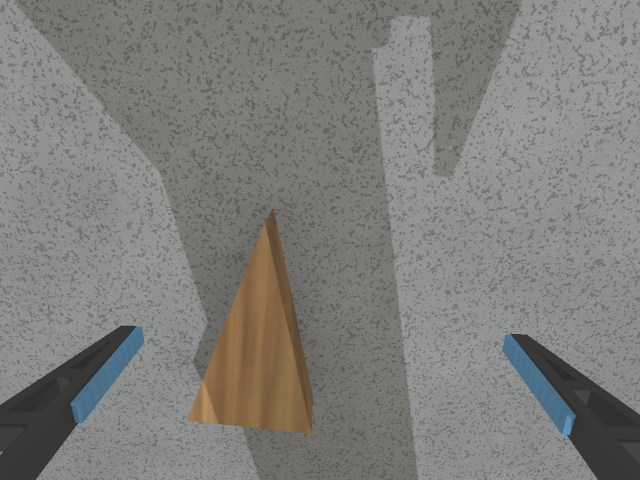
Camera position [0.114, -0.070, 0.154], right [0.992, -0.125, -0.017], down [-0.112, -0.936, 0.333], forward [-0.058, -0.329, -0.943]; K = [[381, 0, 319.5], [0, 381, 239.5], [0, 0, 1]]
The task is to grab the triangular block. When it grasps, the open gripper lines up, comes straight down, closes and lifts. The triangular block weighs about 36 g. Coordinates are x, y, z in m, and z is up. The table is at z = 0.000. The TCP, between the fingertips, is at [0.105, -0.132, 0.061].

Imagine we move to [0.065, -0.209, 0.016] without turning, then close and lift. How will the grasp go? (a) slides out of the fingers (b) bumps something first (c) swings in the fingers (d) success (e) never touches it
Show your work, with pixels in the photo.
Open fingertips: [151, 427] and [368, 432]
Their height above the table: 0.016 m
Way in: clear.
Between the pads: nothing. They close 0.003 m to the side of it.
Answer: e
